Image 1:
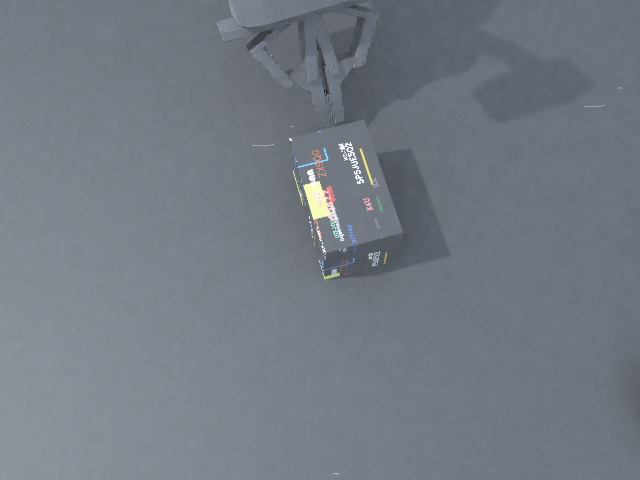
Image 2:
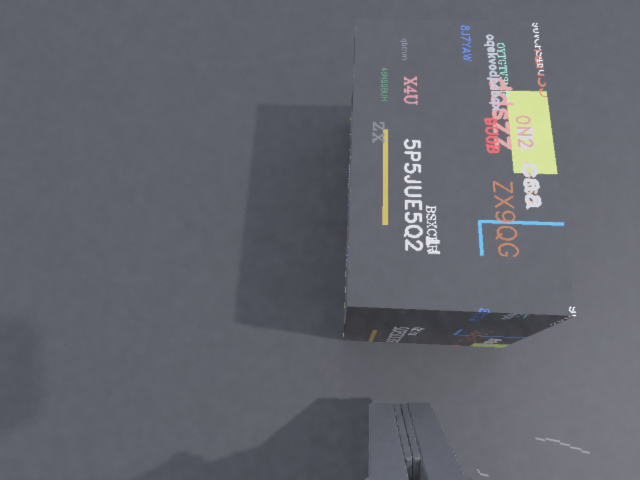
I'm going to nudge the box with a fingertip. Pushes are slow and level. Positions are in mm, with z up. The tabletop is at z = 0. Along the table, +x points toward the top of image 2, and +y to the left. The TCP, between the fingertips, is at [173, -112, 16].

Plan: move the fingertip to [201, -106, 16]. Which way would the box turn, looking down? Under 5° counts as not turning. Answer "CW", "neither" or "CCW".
CW
